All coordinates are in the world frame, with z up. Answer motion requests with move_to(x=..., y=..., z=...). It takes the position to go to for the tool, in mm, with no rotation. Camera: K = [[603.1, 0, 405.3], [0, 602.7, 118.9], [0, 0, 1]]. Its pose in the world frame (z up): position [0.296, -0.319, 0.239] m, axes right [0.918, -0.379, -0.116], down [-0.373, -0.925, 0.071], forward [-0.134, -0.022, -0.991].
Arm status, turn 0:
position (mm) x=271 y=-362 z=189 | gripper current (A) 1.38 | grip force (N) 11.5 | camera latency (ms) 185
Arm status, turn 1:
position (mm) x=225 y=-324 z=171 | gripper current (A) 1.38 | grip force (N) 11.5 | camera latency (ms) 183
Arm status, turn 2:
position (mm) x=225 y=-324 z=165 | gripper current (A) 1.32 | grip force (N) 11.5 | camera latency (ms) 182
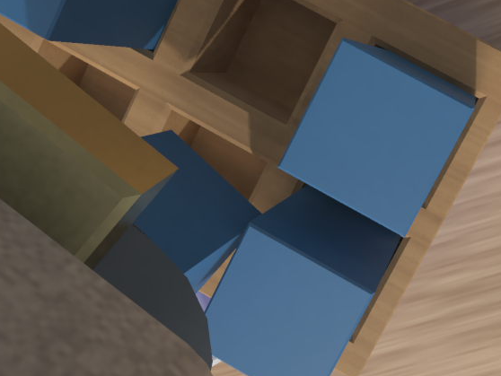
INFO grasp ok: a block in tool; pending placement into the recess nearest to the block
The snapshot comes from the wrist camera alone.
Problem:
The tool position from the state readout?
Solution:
x=225 y=-324 z=165
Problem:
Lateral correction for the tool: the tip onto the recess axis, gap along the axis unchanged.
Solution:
move_to(x=219, y=-318, z=165)
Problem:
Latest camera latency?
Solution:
182 ms
